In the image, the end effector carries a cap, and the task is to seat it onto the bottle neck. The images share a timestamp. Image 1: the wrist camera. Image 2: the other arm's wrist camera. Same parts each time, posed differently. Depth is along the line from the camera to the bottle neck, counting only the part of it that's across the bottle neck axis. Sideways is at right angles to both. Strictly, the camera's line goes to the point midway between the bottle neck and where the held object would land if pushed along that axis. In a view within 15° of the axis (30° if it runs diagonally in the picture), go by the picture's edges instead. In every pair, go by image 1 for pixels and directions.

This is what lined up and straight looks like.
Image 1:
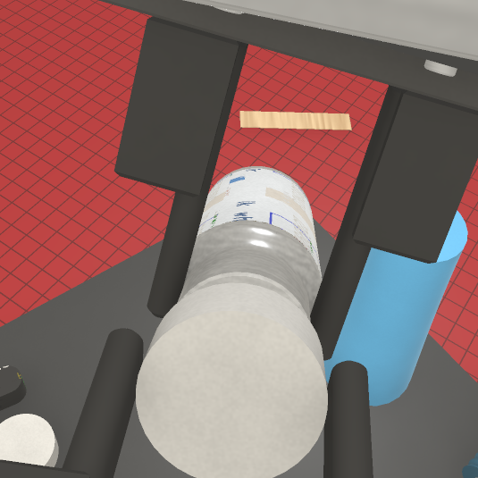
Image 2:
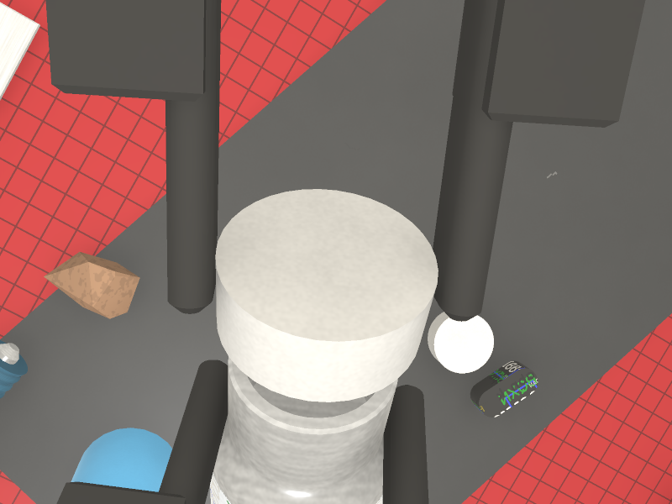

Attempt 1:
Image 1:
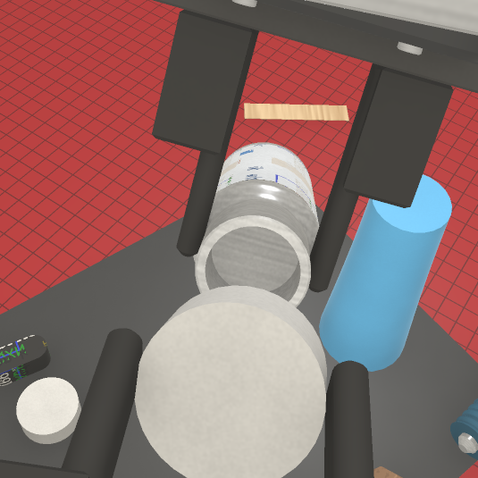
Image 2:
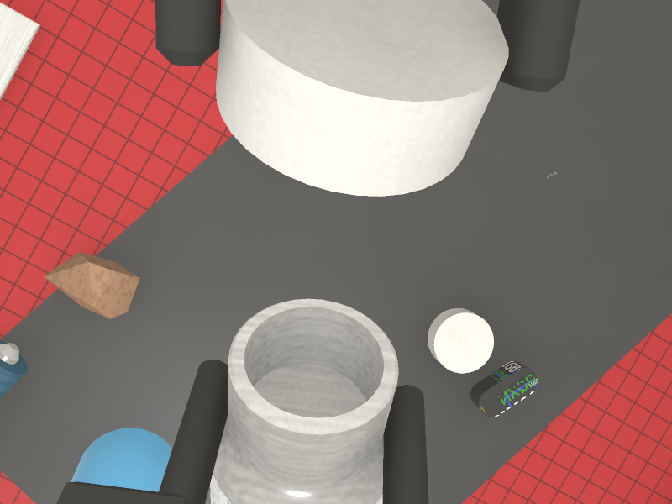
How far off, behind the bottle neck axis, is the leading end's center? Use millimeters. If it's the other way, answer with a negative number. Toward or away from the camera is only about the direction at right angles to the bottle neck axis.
3.0
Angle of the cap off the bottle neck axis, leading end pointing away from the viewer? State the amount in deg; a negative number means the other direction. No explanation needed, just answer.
8
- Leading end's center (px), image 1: [239, 370]
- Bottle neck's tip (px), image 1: [252, 272]

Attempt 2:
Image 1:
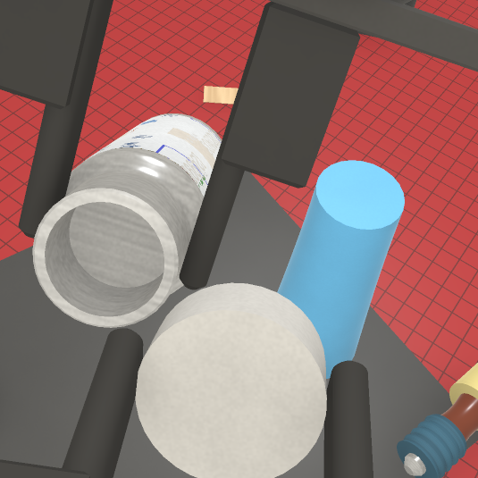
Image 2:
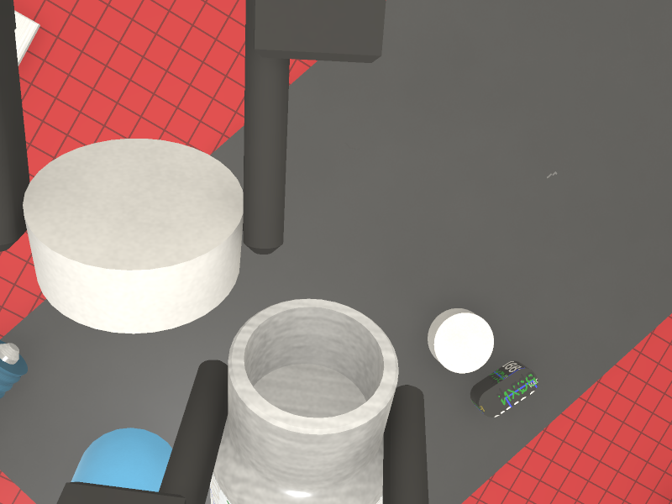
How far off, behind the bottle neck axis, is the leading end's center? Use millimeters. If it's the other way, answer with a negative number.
4.9
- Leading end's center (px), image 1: [238, 364]
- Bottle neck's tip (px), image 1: [104, 260]

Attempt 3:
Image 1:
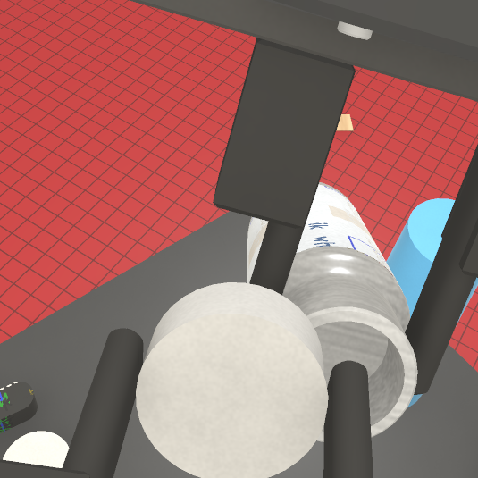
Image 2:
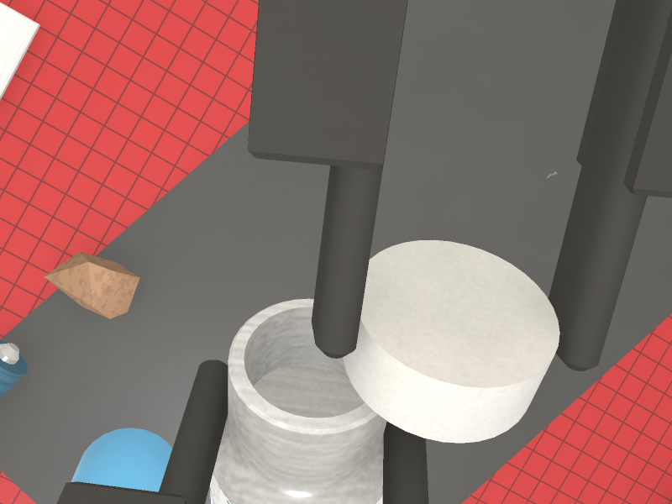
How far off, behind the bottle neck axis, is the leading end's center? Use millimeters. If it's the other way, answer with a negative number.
-6.1
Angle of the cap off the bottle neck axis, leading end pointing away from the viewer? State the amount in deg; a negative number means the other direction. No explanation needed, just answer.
-2
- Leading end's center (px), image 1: [235, 362]
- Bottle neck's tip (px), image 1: [342, 378]
